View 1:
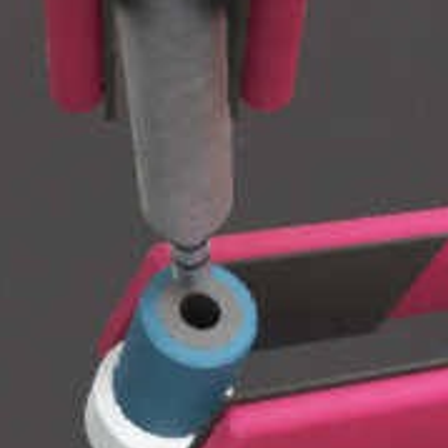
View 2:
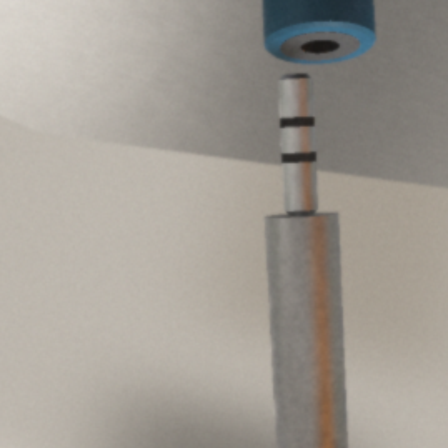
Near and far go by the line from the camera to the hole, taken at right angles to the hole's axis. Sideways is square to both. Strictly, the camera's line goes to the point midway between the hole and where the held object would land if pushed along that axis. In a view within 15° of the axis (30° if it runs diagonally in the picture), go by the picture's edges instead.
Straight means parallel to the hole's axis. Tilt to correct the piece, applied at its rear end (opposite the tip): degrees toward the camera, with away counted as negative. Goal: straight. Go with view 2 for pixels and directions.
16°
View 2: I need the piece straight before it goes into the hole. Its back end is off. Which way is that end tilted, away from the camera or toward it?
Away from the camera.
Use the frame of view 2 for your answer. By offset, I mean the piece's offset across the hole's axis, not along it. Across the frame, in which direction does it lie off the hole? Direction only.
left
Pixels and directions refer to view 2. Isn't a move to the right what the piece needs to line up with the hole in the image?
Yes
